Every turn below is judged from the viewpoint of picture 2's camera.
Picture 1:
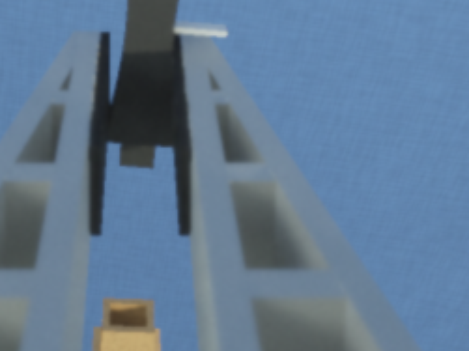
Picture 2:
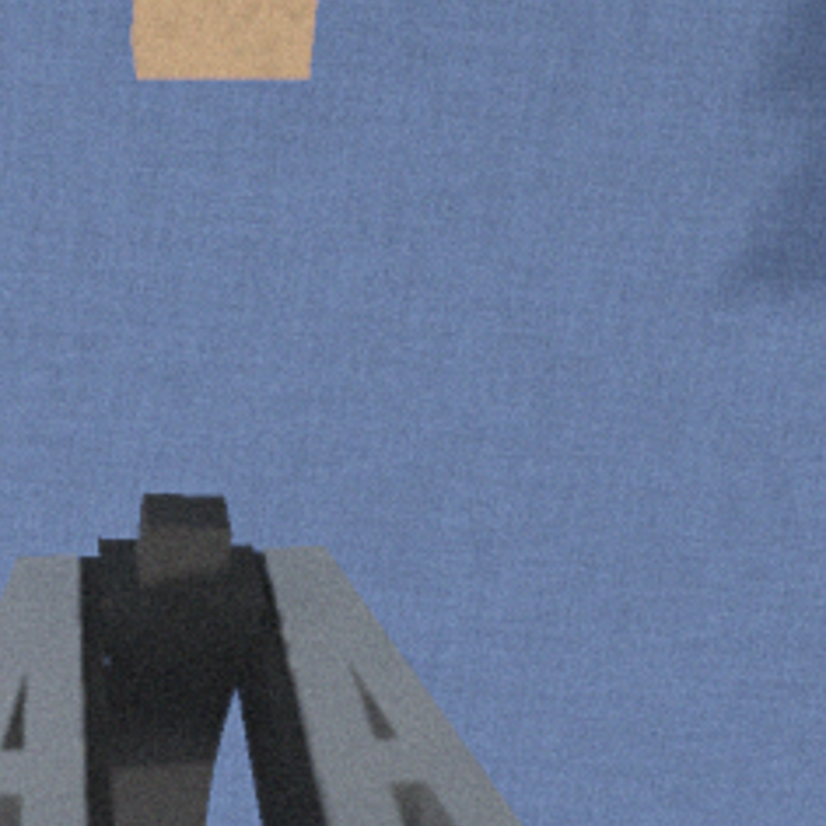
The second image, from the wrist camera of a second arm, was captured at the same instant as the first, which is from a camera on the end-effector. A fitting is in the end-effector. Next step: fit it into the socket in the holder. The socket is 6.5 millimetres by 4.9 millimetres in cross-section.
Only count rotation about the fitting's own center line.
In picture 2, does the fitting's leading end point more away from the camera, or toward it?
toward
